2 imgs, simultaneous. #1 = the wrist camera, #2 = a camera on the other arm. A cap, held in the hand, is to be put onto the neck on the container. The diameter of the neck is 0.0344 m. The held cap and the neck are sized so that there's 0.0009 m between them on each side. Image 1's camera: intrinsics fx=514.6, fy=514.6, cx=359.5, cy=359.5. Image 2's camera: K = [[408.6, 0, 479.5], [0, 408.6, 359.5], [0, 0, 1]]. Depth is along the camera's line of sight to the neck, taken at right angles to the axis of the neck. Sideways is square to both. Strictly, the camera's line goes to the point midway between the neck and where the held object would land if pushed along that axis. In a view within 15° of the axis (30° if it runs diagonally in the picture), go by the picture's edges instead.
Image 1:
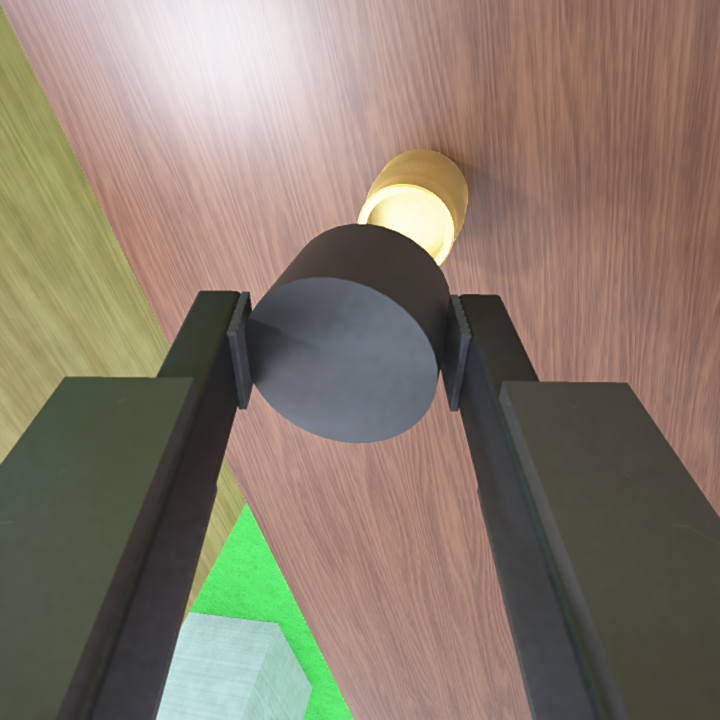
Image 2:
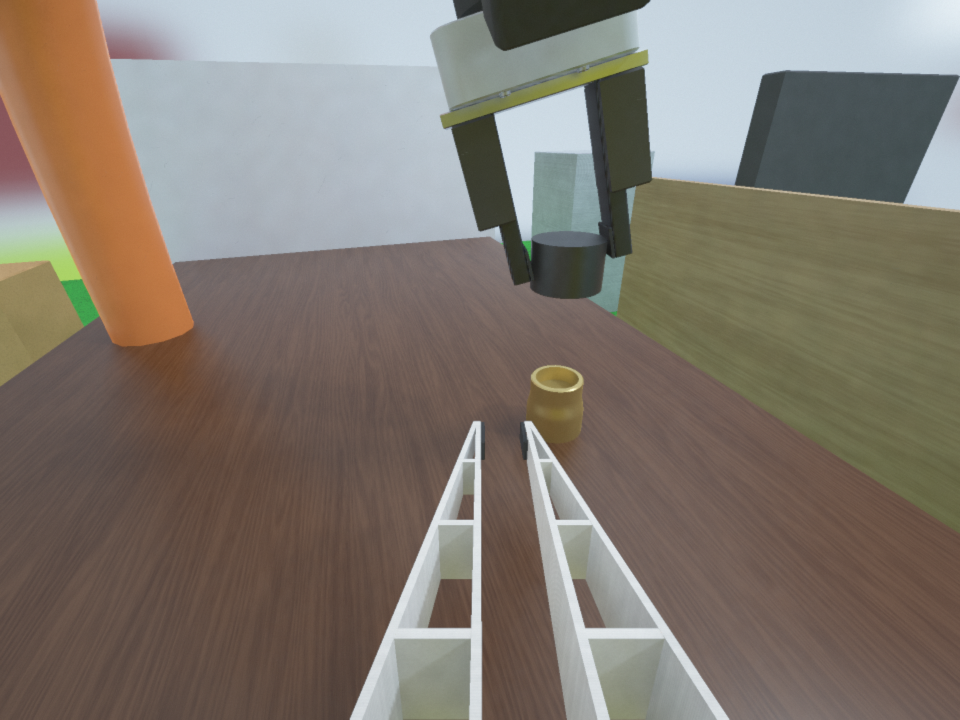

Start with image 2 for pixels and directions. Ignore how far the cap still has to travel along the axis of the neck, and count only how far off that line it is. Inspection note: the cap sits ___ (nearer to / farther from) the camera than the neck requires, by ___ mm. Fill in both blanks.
Nearer to, 7.8 mm
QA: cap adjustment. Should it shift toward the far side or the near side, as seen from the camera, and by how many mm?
Far side, 7.8 mm
